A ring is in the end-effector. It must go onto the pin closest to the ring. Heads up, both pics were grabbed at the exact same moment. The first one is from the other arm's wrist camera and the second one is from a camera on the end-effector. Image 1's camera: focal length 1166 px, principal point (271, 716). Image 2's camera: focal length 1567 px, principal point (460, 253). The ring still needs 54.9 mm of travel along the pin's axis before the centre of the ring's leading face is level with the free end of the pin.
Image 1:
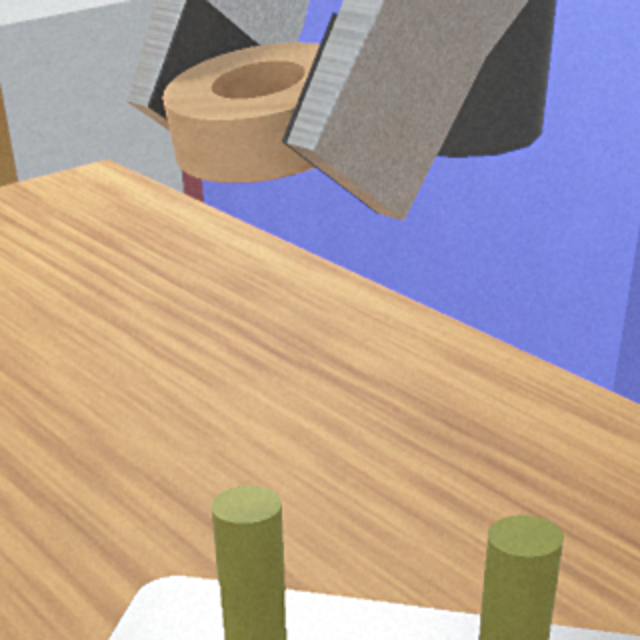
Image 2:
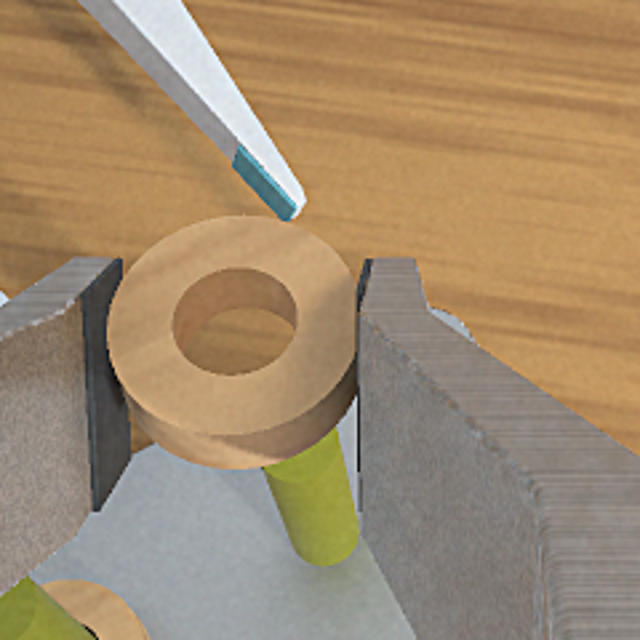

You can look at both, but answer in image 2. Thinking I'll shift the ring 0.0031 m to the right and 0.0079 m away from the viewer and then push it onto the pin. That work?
No. Tilt the ring's back end 3° to the left and 7° toward the viewer, pivoting on its bottom. Then make that move, and push it straight on.
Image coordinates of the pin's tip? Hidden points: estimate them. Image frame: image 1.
(246, 504)
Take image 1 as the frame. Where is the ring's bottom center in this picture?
(267, 142)
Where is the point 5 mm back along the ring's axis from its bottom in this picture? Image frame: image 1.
(262, 104)
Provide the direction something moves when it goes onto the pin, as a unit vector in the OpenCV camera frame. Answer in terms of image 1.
[0.05, 0.74, 0.67]
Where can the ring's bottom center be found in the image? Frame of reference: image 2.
(243, 359)
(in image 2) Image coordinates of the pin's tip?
(297, 441)
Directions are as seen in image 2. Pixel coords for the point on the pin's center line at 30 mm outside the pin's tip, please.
(274, 367)
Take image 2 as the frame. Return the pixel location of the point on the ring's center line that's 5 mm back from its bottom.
(238, 336)
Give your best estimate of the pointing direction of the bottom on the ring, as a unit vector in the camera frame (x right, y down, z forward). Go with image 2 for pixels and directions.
[-0.01, 0.54, 0.84]
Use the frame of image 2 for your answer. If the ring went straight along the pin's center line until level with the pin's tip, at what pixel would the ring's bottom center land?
(293, 500)
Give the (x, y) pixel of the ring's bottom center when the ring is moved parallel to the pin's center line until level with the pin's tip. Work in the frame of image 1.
(283, 484)
